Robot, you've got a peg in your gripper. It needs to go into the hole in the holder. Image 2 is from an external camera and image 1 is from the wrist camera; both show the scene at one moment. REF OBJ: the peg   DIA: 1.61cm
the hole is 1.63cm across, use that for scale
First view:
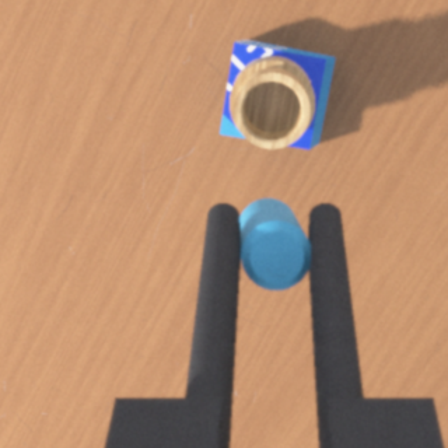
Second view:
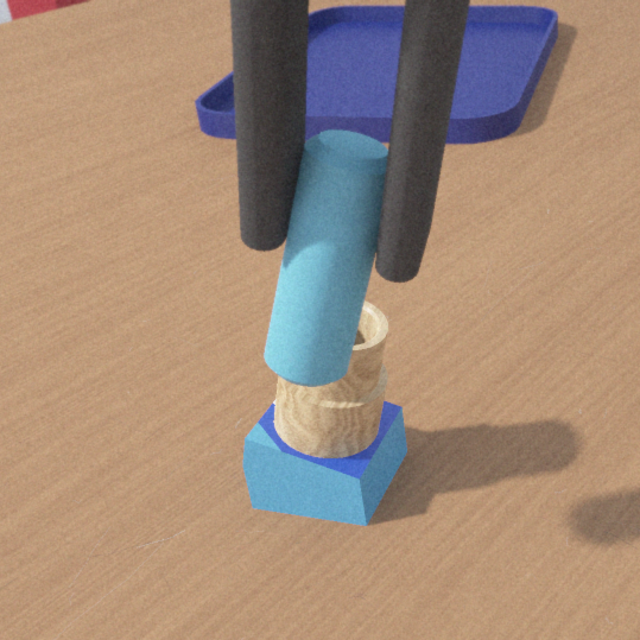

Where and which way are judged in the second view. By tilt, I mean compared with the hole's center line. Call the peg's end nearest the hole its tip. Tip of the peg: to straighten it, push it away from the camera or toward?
Away

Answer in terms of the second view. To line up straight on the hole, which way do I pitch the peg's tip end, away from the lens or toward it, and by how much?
Away from the lens, 6°

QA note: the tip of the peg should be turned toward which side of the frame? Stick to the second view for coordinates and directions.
Right

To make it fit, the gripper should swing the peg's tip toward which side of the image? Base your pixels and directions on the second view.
Right

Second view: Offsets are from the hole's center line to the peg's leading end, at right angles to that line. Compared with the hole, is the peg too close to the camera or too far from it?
Too close

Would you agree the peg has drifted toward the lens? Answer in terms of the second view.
Yes
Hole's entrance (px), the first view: (272, 111)
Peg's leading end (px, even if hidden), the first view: (267, 226)
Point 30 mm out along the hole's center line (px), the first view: (271, 129)
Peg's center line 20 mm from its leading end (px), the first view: (271, 238)
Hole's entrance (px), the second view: (341, 321)
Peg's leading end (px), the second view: (304, 368)
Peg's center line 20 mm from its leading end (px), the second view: (324, 279)
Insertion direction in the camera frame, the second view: [-0.22, 0.80, 0.56]
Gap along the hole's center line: 9.2 mm
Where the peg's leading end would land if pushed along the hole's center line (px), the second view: (300, 404)
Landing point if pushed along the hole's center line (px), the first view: (267, 217)

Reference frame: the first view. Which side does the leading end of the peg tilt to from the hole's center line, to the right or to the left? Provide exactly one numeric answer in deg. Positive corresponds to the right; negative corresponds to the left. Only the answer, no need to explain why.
-3
